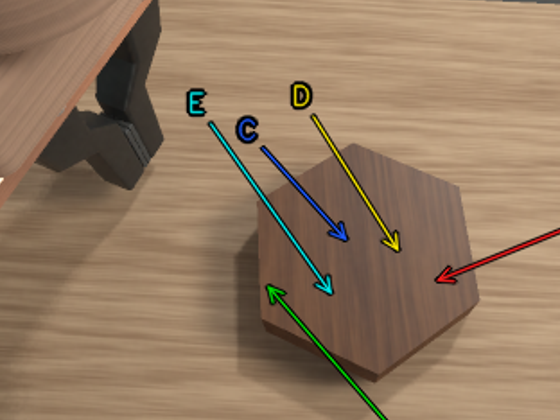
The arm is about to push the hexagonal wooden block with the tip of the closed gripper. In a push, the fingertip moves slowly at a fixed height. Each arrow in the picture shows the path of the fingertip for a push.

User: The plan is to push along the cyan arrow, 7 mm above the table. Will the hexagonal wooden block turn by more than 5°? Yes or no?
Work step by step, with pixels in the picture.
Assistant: The push goes from (210, 123) to (330, 292).
In the picture, it goes mostly down.
The center of mass is at (363, 258).
The push's line passes left of the center of mass.
Pushing down, left of the center of mass, turns it counterclockwise.
Answer: Yes
